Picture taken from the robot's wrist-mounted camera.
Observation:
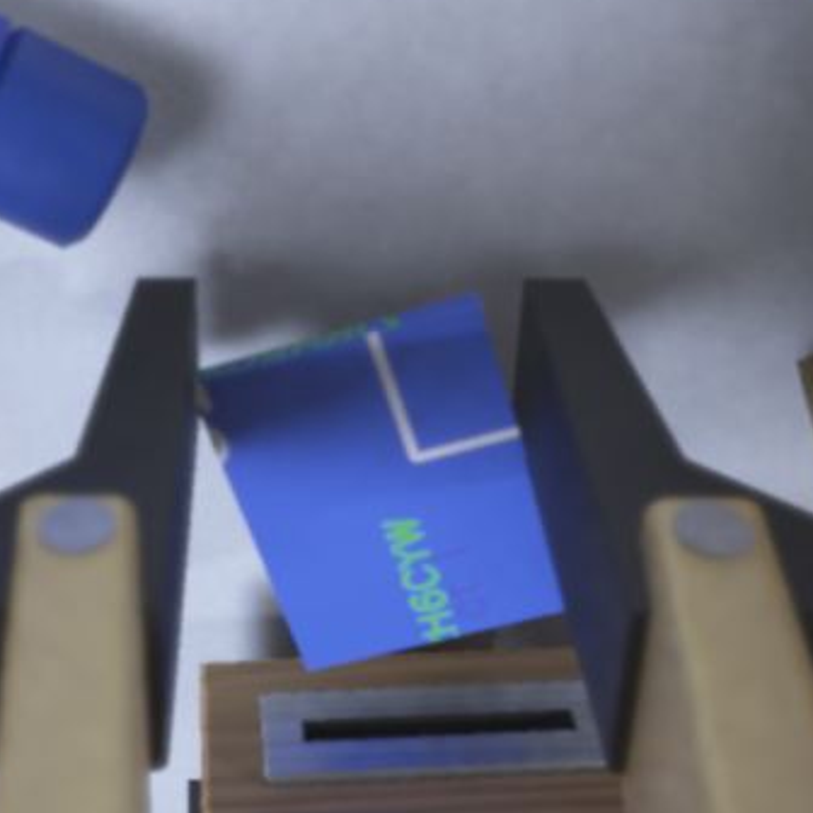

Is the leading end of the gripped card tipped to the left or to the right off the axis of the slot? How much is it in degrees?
right, 18°
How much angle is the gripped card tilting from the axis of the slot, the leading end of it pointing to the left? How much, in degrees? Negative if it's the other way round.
-18
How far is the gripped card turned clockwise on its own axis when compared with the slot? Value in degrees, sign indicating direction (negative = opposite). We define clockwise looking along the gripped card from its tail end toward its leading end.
4
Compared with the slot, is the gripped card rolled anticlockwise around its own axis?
no
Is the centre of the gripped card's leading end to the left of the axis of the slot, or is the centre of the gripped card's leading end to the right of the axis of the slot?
left
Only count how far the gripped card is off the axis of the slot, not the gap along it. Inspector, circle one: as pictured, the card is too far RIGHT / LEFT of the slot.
Left
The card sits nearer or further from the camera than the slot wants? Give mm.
Further, 3 mm.
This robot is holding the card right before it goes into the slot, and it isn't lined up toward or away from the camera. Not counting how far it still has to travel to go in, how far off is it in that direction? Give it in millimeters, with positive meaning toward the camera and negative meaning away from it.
-3 mm
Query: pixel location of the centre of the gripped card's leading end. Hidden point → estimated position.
(437, 632)
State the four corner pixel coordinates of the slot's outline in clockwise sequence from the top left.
(301, 720), (571, 708), (578, 730), (303, 742)
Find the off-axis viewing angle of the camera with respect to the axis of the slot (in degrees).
42°
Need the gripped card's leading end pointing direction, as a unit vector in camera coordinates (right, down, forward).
[0.32, 0.86, 0.40]
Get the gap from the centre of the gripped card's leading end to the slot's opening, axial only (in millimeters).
7 mm
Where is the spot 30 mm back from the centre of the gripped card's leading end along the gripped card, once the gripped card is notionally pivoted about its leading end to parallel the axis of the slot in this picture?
(458, 348)
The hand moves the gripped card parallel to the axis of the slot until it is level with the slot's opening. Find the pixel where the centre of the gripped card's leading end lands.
(433, 693)
